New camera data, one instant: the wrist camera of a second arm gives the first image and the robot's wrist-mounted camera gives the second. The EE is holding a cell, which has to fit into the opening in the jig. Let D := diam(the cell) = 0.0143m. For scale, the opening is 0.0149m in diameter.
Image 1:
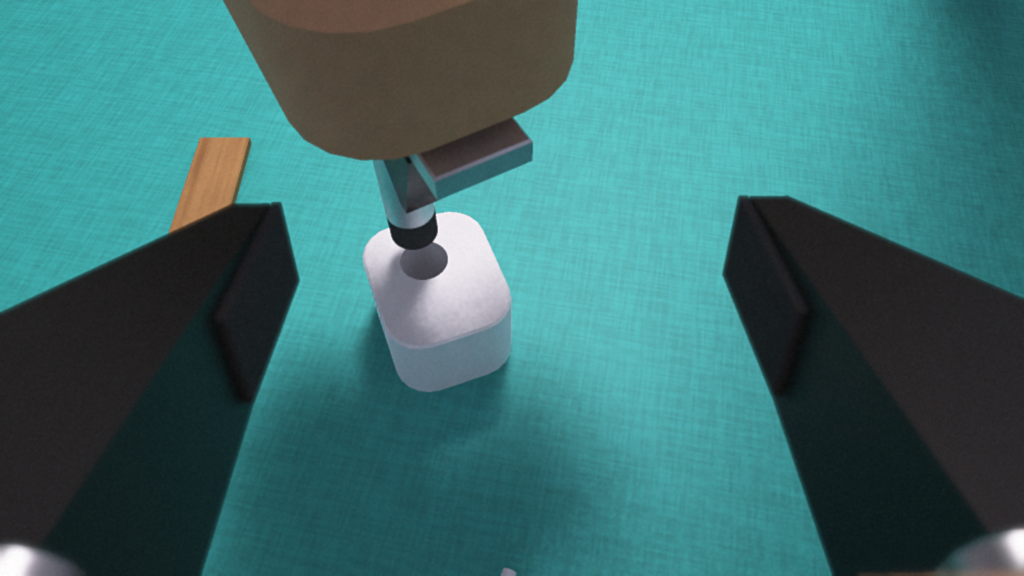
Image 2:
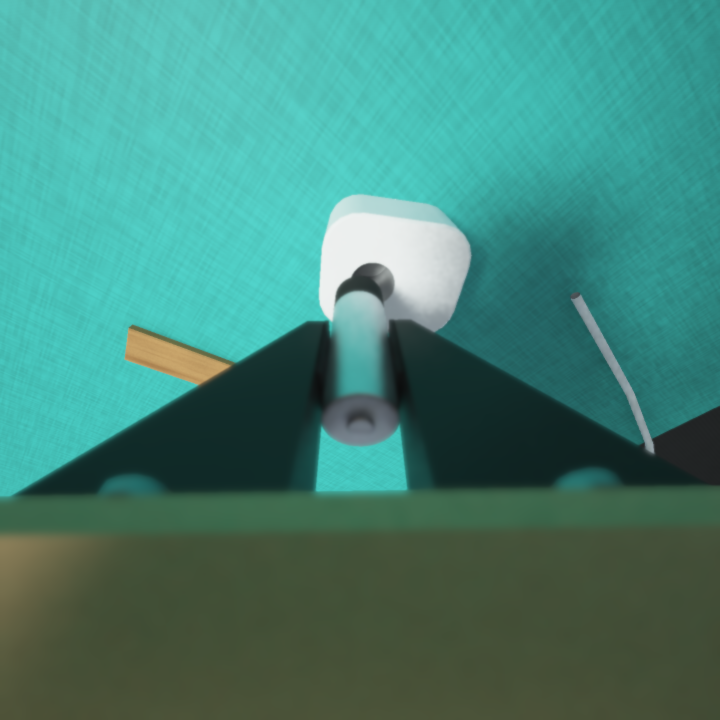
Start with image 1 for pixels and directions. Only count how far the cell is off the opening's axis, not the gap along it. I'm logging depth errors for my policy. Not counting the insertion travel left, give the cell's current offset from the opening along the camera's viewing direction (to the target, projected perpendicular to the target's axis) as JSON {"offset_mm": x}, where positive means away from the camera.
{"offset_mm": 4}
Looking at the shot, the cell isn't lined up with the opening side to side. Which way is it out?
Left
